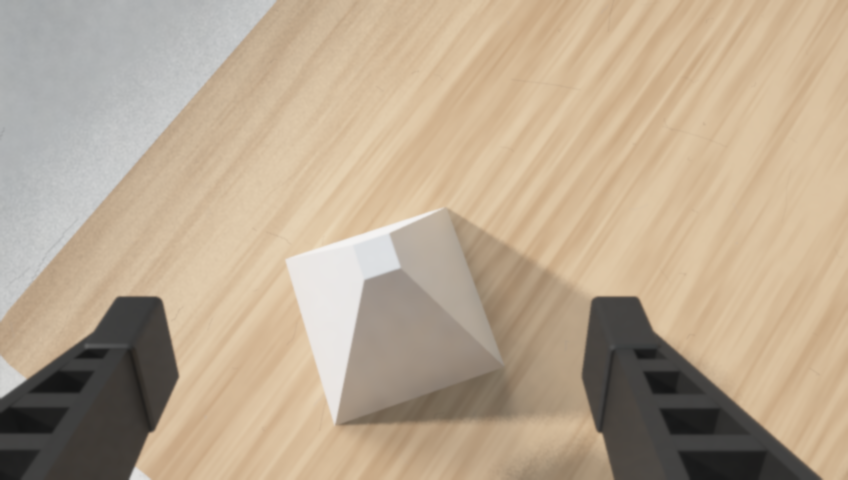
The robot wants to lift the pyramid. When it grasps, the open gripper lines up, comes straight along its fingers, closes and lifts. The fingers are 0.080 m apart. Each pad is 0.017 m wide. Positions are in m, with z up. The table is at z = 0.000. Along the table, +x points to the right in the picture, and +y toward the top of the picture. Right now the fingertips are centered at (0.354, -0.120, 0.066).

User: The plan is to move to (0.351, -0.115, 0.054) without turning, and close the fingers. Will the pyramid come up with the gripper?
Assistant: No.

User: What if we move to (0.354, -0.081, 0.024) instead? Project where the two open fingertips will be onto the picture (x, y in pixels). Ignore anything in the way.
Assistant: (239, 213) and (544, 212)

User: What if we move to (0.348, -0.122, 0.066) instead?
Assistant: (140, 348) and (554, 349)
